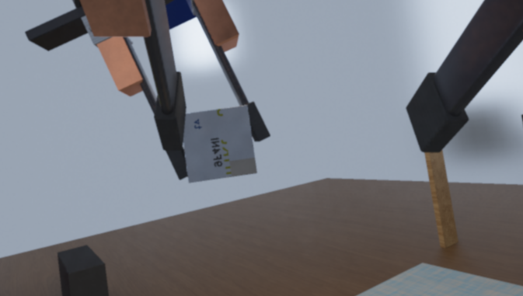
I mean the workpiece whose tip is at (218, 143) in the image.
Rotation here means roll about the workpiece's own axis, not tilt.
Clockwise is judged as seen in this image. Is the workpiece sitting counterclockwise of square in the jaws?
no
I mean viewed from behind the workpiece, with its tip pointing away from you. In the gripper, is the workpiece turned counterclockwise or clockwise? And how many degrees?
counterclockwise, 18 deg
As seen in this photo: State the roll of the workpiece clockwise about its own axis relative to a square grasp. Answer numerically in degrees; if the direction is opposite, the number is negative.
+18
